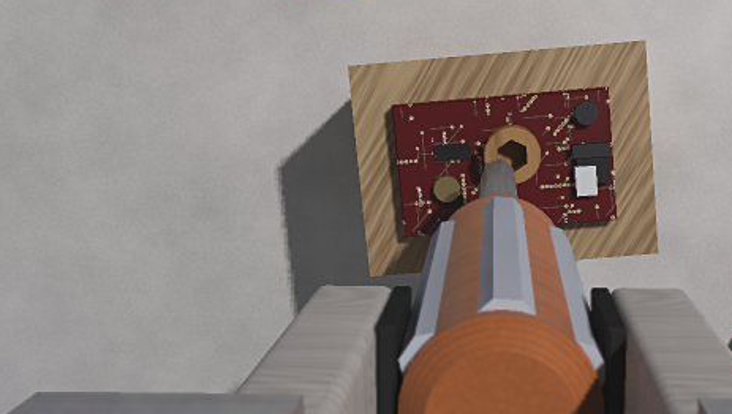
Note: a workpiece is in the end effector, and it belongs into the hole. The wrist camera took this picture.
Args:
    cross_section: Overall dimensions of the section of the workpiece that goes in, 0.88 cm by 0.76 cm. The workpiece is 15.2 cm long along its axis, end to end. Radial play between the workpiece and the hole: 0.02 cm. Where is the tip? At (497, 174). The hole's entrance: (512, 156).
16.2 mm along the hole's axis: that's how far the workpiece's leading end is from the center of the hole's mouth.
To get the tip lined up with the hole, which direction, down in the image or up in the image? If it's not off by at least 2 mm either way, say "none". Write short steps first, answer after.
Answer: Tip at (497, 174), hole at (512, 156)
Gap along the axis ≈ 16.2 mm
Pushed straight in, it lands at (498, 167)
Its miss has a component of 11.4 px down in the image
Scale that way ≈ 3.62 px/mm
Offset = 11.4 / 3.62 = 3.1 mm
Final answer: up
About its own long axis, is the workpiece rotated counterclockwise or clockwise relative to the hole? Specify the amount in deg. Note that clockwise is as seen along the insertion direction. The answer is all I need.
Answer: clockwise, 16 degrees
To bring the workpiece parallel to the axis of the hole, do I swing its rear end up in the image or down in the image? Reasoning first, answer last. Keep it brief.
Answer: Tip at (497, 174)
50 mm back along its center line: (498, 216)
If it were straight, that would be at (496, 202)
The difference has a component of 14.2 px down in the image
At about 4.73 px/mm, that's 14.2 / 4.73 = 3.0 mm
Its rear end leans asin(3.0 / 50) = 3° that way, so its tip points up in the image
Final answer: up
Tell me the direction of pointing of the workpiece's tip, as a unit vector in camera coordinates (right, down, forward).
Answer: [0.01, -0.21, 0.98]
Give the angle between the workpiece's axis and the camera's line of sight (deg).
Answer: 10 degrees
